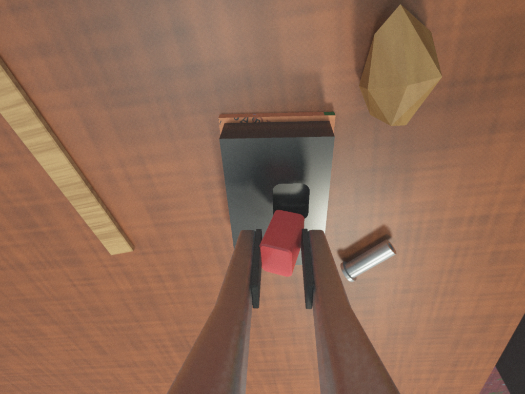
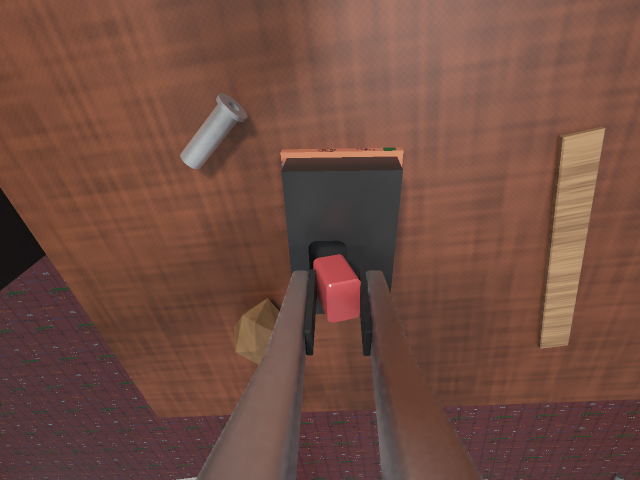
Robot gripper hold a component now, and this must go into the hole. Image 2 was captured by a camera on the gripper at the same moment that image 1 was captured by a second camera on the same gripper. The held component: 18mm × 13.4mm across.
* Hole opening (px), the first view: (290, 202)
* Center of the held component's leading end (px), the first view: (289, 225)
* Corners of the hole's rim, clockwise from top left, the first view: (272, 183), (310, 183), (308, 220), (273, 220)
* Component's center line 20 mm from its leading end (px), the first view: (276, 259)
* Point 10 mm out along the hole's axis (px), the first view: (291, 216)
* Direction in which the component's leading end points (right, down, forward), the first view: [0.33, -0.65, 0.68]
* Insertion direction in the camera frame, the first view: [0.03, -0.60, 0.80]
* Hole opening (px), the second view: (327, 260)
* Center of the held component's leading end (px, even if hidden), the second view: (328, 273)
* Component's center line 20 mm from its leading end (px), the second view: (343, 300)
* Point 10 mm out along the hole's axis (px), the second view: (327, 274)
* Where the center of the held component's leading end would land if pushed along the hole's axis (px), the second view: (329, 256)
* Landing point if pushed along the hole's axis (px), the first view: (288, 207)
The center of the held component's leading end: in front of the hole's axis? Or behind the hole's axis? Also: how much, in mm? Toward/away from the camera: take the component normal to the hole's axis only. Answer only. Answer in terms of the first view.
Behind, 2.6 mm
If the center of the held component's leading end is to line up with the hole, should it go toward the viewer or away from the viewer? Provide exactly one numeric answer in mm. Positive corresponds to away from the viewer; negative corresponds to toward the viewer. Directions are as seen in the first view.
-2.6
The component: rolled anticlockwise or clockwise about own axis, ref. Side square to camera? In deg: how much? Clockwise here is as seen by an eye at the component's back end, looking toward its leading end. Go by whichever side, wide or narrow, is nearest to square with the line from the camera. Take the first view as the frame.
Anticlockwise, 14.6°
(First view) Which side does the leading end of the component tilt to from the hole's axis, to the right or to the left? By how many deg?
Right, 18.1°
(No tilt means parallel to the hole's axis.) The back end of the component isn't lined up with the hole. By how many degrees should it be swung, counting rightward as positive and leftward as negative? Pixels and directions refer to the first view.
+18.1°
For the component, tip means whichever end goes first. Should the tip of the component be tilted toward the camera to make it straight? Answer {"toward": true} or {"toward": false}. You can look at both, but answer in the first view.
{"toward": false}
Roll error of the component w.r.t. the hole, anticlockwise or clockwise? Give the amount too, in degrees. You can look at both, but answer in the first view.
0.0°
